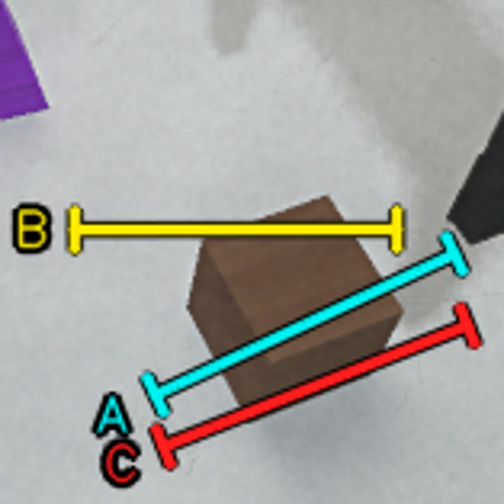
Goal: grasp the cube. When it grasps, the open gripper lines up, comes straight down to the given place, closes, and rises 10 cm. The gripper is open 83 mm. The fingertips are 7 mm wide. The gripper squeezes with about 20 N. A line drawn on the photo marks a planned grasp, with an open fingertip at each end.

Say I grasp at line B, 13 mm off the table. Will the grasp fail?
Yes
